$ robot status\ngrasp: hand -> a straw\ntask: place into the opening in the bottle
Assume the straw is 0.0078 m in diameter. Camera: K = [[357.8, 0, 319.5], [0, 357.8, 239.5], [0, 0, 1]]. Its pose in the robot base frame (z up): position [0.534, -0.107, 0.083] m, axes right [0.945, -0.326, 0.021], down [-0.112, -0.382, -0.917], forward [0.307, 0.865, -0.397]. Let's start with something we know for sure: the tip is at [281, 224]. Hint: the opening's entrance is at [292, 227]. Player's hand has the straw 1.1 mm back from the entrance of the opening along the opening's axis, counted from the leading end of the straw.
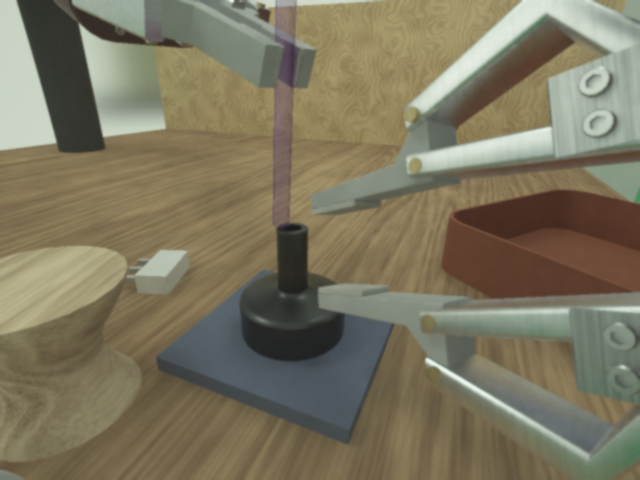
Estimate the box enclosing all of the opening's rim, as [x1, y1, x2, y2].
[282, 224, 302, 231]
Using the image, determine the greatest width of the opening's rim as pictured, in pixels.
20 px
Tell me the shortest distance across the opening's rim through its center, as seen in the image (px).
7 px
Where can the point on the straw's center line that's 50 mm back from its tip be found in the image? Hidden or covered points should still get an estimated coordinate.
[283, 109]
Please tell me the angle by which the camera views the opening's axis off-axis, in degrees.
69°
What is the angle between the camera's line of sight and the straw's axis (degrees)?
67°
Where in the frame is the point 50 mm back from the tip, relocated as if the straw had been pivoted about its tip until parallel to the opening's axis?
[278, 109]
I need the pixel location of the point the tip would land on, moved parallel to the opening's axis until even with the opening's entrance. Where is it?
[281, 226]
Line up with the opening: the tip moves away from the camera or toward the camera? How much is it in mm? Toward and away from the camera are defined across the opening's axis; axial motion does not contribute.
Toward, 1.4 mm
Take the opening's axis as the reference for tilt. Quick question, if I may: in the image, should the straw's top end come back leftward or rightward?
It should come back 2° leftward.
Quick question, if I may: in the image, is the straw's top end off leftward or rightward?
It is off 2° rightward.
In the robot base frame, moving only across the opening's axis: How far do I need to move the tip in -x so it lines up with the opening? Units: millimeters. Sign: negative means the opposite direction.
-4.7
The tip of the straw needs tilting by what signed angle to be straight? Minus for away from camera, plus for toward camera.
+2°
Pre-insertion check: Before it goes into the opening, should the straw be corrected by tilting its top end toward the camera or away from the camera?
Its top end should be tilted 2° away from the camera.
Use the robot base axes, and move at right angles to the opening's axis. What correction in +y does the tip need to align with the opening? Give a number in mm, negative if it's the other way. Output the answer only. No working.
-2.5
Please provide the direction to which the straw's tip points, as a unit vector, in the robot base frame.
[-0.03, 0.05, -1.00]
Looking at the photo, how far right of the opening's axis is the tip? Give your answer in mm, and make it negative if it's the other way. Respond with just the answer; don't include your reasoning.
-5.2
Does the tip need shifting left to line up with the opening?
No
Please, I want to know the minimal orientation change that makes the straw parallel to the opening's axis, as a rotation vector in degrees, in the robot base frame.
[-3, -2, 0]
